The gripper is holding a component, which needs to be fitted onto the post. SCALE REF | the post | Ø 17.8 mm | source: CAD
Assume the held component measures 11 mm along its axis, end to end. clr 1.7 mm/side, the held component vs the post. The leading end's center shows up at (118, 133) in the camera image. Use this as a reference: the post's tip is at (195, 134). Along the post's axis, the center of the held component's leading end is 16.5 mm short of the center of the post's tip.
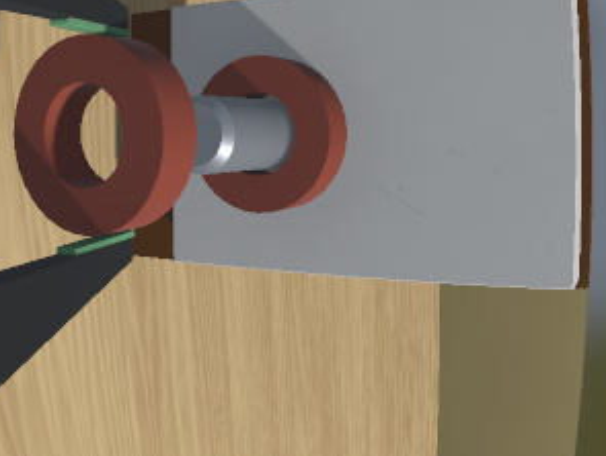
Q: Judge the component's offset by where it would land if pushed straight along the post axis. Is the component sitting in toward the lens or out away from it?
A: out

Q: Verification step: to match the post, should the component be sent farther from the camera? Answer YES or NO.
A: NO

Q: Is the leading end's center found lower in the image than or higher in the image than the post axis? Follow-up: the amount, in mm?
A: 0.4 mm higher
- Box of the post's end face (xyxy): [170, 103, 221, 165]
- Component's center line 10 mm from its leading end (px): (86, 135)
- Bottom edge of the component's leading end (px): (120, 228)
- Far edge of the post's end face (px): (170, 135)
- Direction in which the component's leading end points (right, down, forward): [0.51, -0.03, 0.86]
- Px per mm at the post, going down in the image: 4.5
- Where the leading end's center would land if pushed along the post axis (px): (164, 133)
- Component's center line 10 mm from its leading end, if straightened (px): (86, 134)
